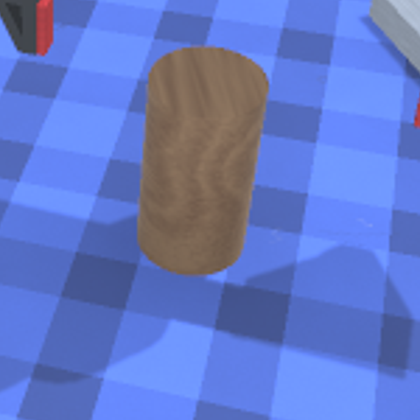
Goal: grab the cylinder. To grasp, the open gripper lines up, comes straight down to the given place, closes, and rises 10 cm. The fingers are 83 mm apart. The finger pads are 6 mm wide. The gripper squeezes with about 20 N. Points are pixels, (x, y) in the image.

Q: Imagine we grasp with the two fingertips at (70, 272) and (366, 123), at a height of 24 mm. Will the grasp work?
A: No.
